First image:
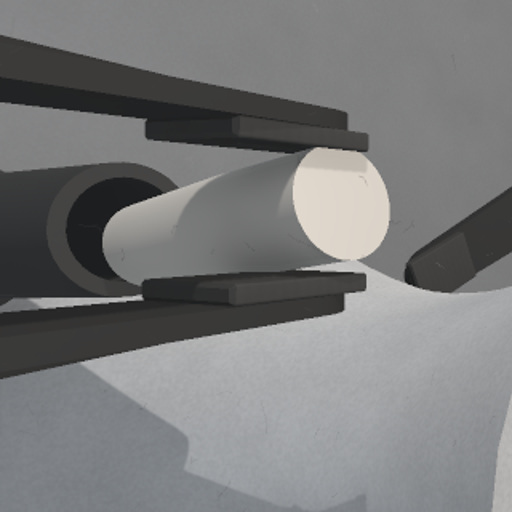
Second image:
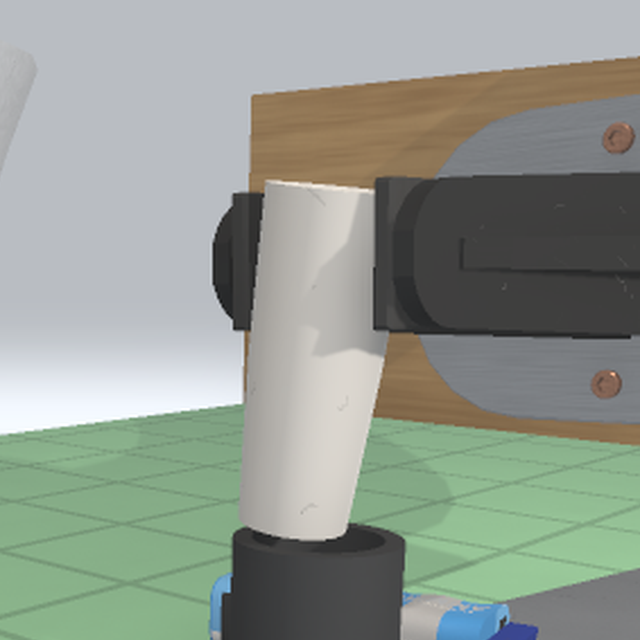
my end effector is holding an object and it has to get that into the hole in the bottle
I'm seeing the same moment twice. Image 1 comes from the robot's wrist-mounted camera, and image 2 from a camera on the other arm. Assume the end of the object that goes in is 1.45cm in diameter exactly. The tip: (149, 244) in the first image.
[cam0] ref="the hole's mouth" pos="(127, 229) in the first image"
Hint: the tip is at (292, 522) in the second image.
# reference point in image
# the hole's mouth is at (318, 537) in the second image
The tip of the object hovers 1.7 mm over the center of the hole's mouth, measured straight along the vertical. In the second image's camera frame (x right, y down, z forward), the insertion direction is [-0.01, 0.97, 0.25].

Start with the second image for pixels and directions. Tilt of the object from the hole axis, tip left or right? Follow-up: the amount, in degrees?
Left, 6°
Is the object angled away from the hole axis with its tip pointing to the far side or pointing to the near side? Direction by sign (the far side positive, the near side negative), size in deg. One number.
5
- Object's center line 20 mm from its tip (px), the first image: (250, 222)
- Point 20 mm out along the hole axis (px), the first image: (228, 224)
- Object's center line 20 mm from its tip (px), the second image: (316, 347)
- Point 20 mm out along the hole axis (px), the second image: (326, 360)
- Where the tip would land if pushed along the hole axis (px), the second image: (291, 536)
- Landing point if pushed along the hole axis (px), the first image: (141, 245)
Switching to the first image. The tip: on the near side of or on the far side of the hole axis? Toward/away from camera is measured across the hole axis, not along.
Far side
